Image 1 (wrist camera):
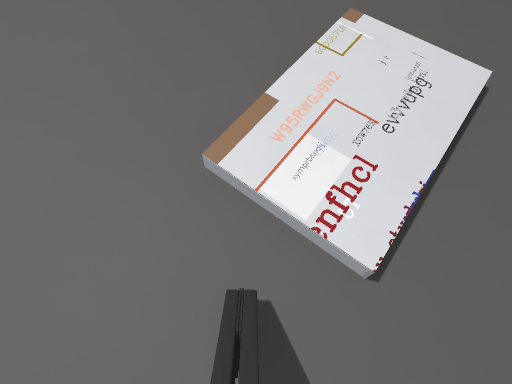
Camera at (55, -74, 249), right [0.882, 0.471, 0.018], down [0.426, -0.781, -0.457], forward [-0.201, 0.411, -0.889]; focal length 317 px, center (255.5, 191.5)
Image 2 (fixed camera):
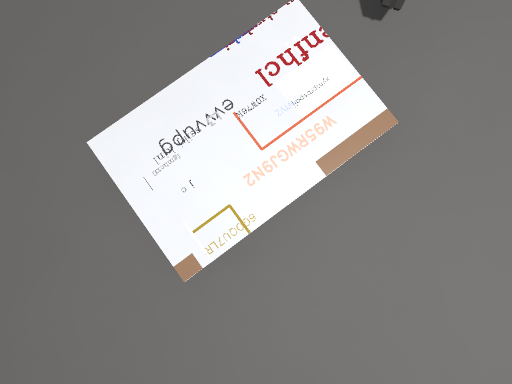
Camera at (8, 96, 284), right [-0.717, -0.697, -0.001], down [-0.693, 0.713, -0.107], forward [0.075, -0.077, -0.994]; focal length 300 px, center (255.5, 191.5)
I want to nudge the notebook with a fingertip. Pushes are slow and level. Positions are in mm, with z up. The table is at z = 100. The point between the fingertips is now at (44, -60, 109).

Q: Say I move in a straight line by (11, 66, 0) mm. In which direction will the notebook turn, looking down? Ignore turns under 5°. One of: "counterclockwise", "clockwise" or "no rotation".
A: no rotation

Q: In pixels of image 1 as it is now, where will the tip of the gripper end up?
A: (325, 195)

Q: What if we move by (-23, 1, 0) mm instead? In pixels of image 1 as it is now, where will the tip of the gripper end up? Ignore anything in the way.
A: (196, 279)

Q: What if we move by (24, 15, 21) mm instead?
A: (319, 294)
